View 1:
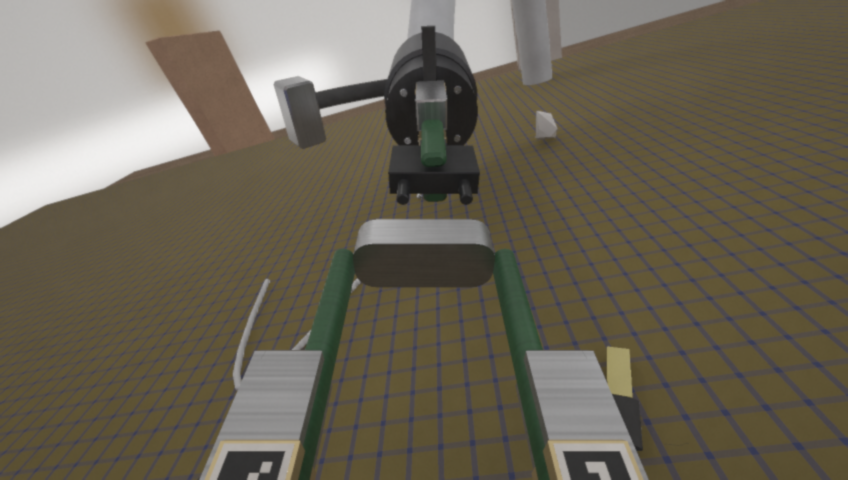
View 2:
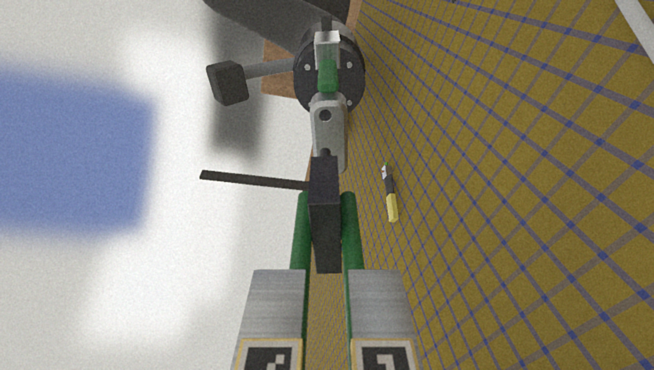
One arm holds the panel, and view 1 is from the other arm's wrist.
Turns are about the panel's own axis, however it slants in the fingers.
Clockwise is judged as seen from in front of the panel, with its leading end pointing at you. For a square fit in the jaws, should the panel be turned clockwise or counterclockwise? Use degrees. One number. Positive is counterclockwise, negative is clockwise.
2.9
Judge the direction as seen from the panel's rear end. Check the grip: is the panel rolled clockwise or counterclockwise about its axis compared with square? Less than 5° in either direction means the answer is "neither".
neither
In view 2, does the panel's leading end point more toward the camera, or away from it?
Away
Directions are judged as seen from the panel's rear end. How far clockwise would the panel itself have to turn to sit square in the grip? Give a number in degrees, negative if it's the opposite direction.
2.9
